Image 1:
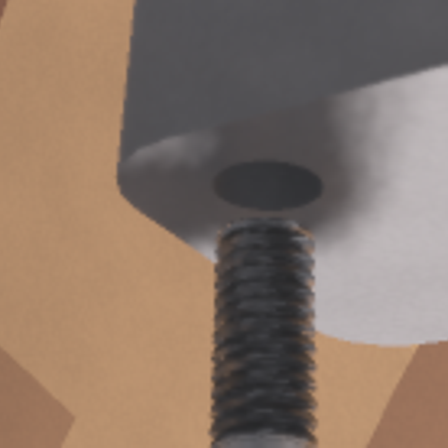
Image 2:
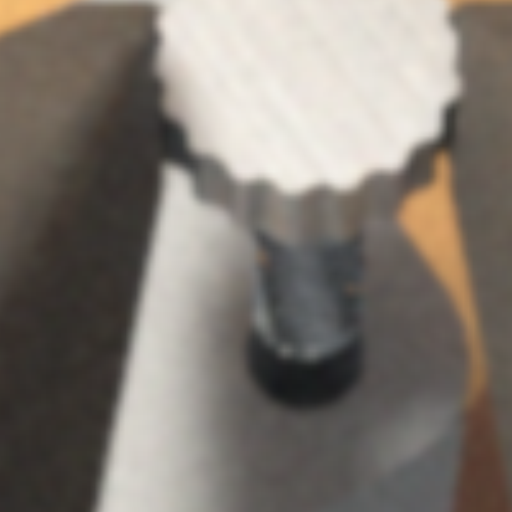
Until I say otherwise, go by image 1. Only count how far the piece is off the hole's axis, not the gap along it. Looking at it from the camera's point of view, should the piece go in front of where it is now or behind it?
front
